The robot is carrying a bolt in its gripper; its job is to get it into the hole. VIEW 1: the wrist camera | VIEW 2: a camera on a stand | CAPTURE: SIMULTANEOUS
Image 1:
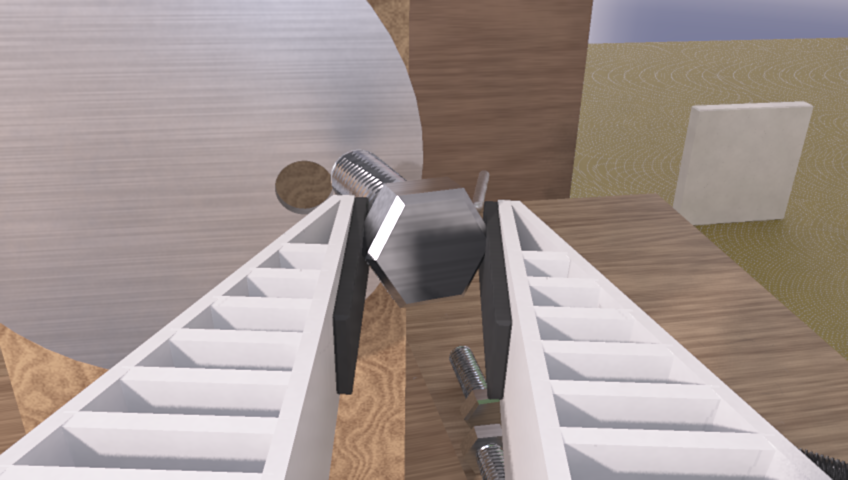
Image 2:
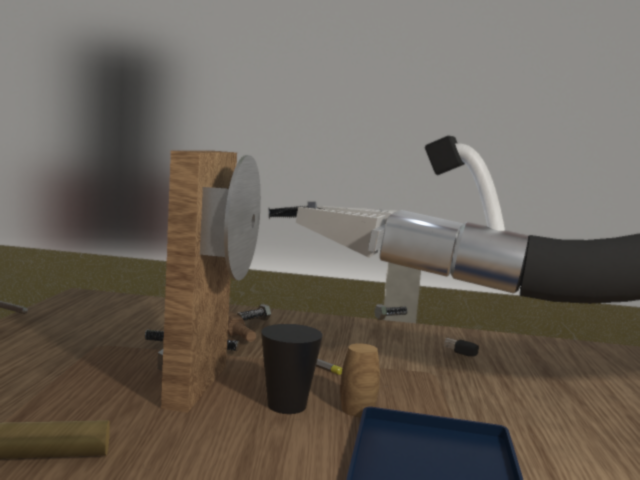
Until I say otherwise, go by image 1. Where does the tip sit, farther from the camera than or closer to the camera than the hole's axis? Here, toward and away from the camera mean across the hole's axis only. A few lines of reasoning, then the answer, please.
Image 1: tip at [357, 176], hole at [304, 188]
Image 2: tip at [268, 213], hole at [253, 220]
Let g be the gap along the axis, d the offset away from image 1's camera, and s the offset to the right in image 1
s ≈ 11.5 mm
In image 1 it looks -2.1 mm out along the axis: 0.4 g + 0.92 d - 0.08 s = -2.1
In image 2 it looks 13.7 mm out along the axis: 0.97 g + 0.05 d + 0.23 s = 13.7
Solving: g = 11.7 mm, d = -6.4 mm
=> Closer
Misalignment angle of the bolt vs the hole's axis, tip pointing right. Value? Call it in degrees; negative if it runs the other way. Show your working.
Tip at [357, 176]
30 mm back along its center line: [402, 220]
If it were straight, that would be at [370, 242]
The difference has a component of 33.4 px right
At about 5.74 px/mm, that's 33.4 / 5.74 = 5.8 mm
Its rear end leans asin(5.8 / 30) = 11° that way, so its tip points left
=> -11
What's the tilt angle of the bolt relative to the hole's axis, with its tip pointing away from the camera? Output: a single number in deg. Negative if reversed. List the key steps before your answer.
Tip at [357, 176]
30 mm back along its center line: [402, 220]
If it were straight, that would be at [370, 242]
The difference has a component of 15.8 px closer to the camera
At about 5.12 px/mm, that's 15.8 / 5.12 = 3.1 mm
Its rear end leans asin(3.1 / 30) = 6° that way, so its tip points farther from the camera
=> 6
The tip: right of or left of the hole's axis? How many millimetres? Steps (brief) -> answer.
Tip at [357, 176], hole at [304, 188]
Gap along the axis ≈ 11.7 mm
Pushed straight in, it lands at [352, 156]
Its miss has a component of 51.8 px right
Scale that way ≈ 4.49 px/mm
Offset = 51.8 / 4.49 = 11.5 mm
=> Right, 11.5 mm
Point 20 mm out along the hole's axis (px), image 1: [306, 227]
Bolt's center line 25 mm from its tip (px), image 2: [294, 212]
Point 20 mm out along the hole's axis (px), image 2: [274, 222]
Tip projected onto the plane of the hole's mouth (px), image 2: [256, 212]
